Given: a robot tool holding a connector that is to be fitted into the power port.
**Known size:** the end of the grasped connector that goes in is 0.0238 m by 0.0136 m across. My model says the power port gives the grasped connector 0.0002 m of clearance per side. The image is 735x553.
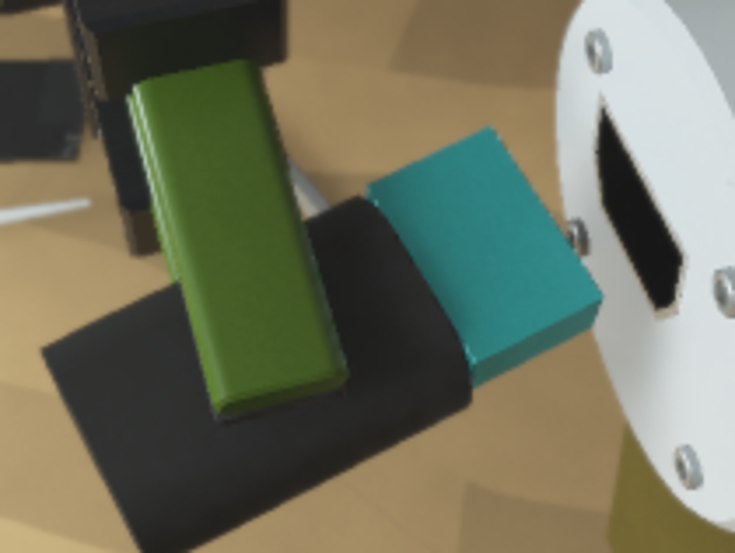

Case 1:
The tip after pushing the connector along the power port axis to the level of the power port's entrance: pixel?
[636, 213]
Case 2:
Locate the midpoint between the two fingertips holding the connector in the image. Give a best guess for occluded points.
[283, 440]
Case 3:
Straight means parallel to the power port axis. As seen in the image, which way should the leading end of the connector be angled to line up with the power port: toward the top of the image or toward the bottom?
bottom
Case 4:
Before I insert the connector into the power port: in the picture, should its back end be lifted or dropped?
Lifted
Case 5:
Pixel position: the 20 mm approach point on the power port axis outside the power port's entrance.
[468, 257]
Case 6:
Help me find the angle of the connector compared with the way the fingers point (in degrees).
103°
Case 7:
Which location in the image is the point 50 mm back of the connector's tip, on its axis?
[136, 437]
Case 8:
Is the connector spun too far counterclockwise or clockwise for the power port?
Clockwise
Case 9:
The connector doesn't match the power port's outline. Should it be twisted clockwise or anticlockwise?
anticlockwise
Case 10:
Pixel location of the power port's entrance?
[634, 217]
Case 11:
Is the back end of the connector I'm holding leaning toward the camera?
Yes.
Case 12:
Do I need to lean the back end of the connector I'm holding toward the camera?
No.
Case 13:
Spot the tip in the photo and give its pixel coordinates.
[540, 236]
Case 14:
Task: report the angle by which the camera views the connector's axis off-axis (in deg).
71°
